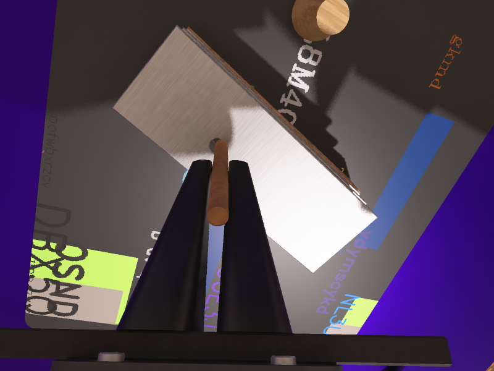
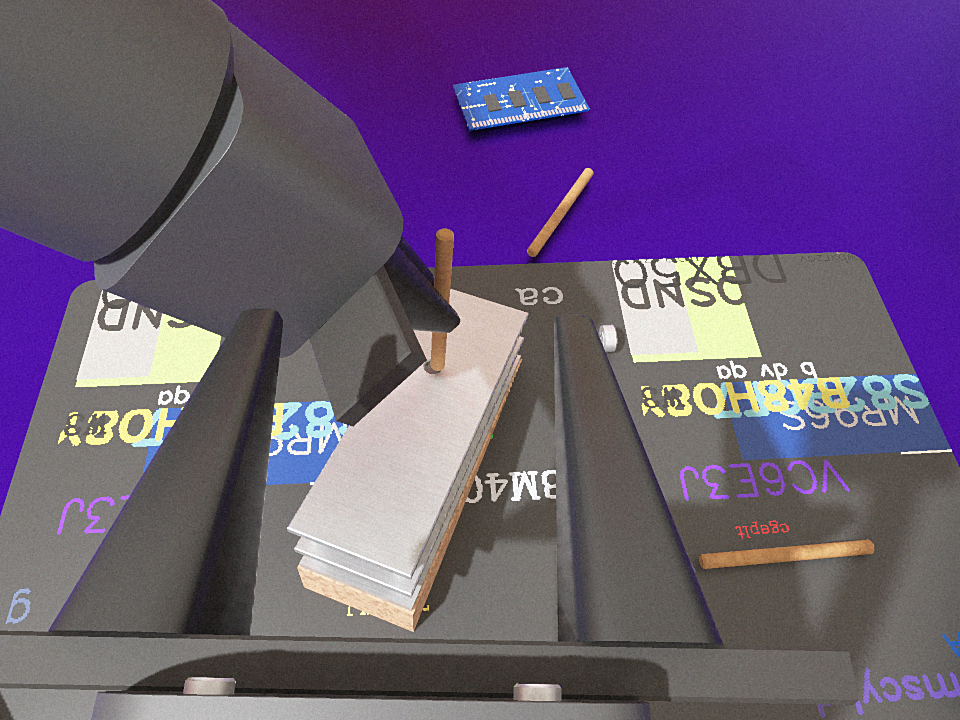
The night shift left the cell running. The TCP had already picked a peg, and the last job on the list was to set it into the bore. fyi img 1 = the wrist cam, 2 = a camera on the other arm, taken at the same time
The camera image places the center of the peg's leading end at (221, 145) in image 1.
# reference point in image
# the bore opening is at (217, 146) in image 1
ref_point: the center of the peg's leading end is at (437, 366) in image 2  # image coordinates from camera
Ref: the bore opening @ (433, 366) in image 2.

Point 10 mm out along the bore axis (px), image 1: (215, 153)
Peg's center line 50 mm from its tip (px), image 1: (218, 196)
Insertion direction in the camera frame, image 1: [-0.02, -0.37, 0.93]
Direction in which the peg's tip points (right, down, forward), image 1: [-0.07, -0.37, 0.93]
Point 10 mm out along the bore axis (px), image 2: (433, 348)
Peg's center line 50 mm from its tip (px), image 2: (443, 264)
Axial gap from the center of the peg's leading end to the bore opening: 2.0 mm
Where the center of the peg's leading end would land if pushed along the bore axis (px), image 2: (437, 369)
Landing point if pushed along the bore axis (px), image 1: (221, 143)
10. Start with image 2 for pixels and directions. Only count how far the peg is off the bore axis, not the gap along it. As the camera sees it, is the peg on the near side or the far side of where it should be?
the near side
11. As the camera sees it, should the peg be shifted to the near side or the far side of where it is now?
the far side
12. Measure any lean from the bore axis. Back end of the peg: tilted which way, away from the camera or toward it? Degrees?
Toward the camera, 3°
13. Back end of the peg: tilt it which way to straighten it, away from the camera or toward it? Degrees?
Away from the camera, 3°
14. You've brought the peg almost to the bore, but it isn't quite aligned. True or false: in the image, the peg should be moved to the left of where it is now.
True
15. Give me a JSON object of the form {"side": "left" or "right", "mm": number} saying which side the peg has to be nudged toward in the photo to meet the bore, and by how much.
{"side": "left", "mm": 1.6}
